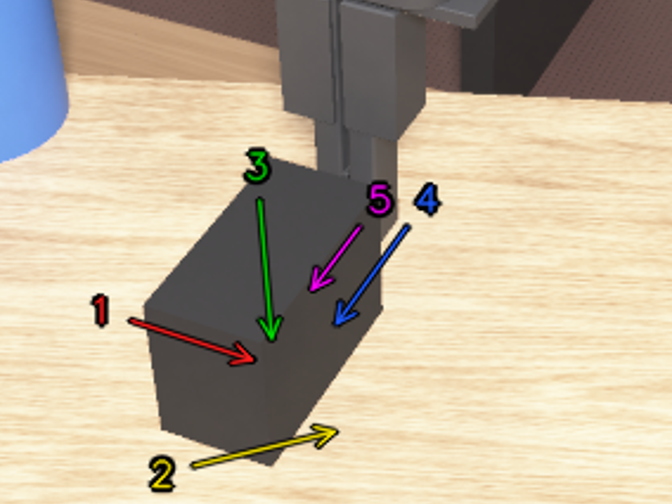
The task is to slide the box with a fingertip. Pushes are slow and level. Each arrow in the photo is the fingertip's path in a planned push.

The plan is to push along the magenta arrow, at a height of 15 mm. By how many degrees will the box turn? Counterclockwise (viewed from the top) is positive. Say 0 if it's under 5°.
0
